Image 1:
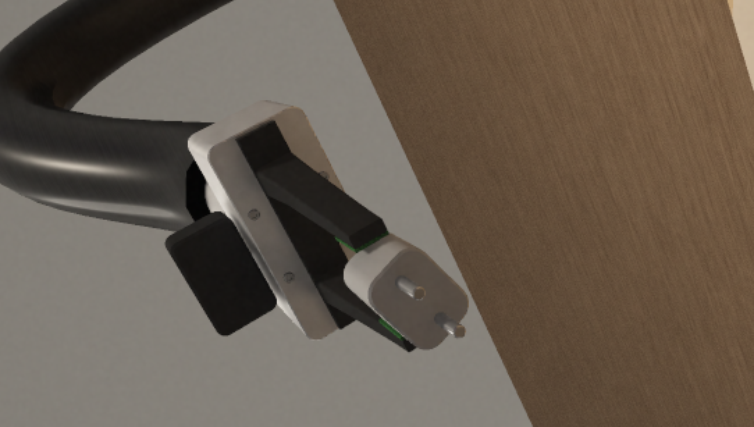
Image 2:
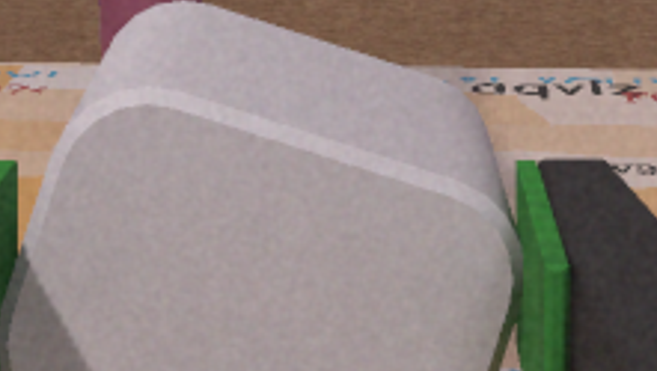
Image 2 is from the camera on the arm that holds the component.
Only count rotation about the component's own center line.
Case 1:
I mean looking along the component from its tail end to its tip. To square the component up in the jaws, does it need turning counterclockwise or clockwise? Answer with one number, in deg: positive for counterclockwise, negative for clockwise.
18
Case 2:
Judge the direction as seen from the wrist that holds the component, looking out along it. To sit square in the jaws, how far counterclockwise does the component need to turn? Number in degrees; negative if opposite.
18
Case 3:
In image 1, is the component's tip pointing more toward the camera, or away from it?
toward
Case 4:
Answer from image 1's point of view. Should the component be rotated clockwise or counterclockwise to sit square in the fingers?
clockwise
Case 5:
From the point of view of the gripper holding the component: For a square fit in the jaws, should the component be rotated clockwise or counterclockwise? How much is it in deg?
18° counterclockwise
